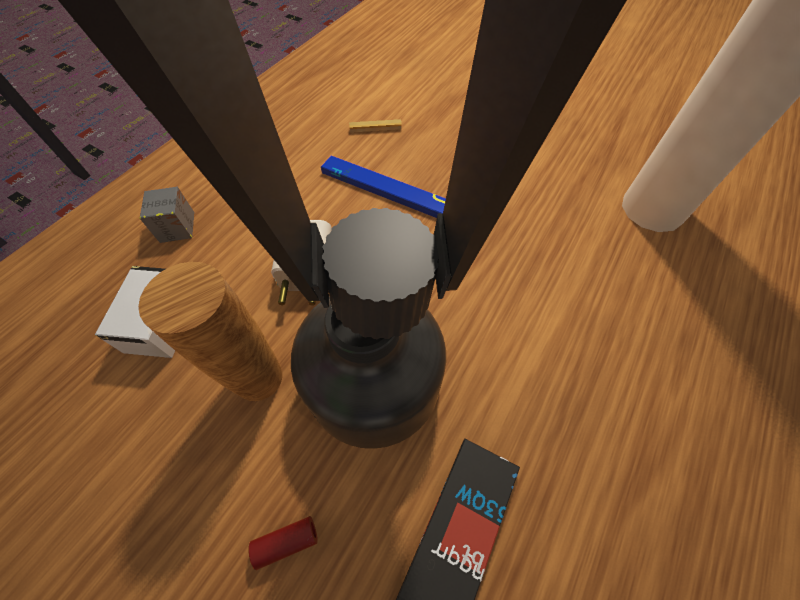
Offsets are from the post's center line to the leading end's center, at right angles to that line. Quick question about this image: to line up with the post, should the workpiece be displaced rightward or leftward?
It should be displaced leftward.
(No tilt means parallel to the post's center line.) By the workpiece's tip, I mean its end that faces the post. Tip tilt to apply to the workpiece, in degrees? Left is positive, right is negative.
-4°
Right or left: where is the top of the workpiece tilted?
right
